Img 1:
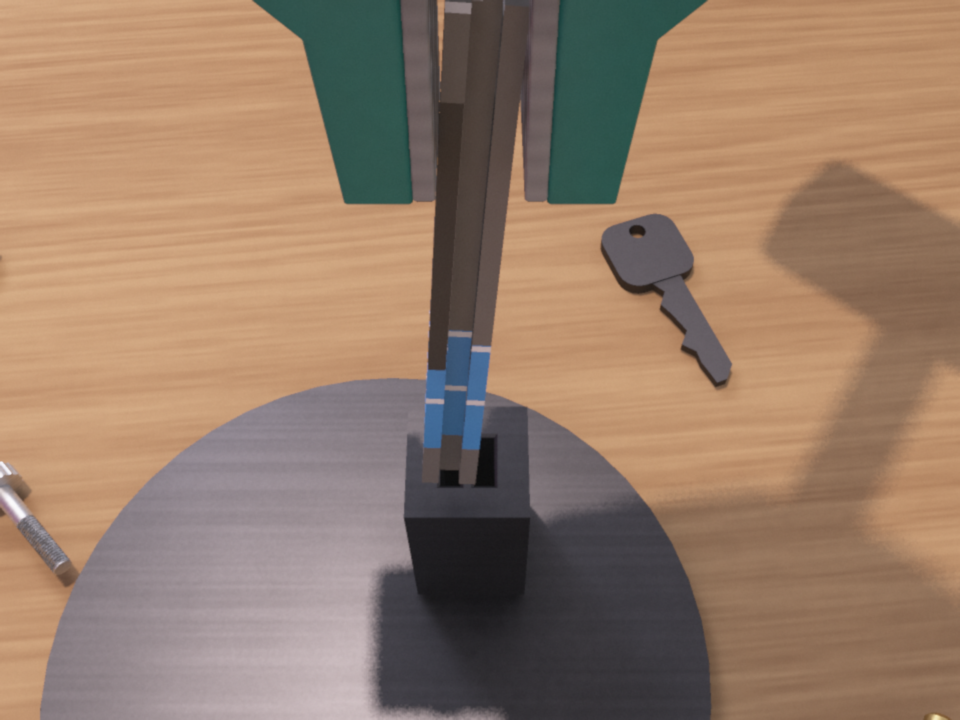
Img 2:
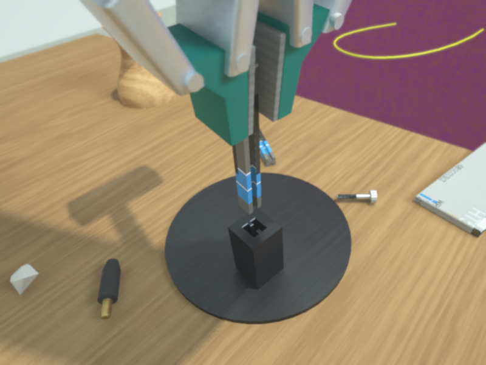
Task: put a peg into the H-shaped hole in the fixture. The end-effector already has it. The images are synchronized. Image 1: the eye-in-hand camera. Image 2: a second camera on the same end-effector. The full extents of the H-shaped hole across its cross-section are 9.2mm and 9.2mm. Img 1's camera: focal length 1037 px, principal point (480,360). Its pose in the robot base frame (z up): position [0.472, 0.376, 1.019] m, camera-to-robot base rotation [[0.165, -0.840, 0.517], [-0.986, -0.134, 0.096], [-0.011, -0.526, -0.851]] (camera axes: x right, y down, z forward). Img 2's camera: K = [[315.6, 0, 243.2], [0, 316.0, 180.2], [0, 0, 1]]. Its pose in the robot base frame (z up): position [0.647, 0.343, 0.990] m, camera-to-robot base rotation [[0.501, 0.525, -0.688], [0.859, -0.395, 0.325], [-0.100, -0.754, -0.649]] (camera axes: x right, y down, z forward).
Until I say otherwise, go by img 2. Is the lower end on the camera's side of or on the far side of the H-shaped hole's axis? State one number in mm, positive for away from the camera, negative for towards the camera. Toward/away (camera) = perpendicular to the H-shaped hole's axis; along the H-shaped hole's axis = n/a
+6
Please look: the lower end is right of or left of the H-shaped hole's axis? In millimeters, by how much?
1 mm left
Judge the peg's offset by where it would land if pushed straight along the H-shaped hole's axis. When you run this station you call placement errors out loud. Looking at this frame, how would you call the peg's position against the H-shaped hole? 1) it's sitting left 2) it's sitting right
1
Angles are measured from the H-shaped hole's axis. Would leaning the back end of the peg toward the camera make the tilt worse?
Yes
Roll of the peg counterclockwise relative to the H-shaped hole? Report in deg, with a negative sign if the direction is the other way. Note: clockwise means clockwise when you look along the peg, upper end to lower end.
0
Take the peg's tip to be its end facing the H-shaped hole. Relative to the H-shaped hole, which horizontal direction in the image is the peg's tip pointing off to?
Left
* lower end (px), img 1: (448,461)
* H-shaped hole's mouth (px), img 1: (467,460)
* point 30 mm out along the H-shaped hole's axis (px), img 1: (462,367)
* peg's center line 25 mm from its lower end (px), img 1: (457,356)
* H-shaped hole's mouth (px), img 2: (254,227)
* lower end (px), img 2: (250,205)
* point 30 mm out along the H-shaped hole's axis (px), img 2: (249,184)
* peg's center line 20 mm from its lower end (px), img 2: (248,181)
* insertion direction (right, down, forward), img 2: [0.10, 0.75, 0.65]
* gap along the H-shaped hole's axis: 11 mm
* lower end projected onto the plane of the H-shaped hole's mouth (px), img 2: (251,219)
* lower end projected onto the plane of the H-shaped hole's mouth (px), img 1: (451,489)
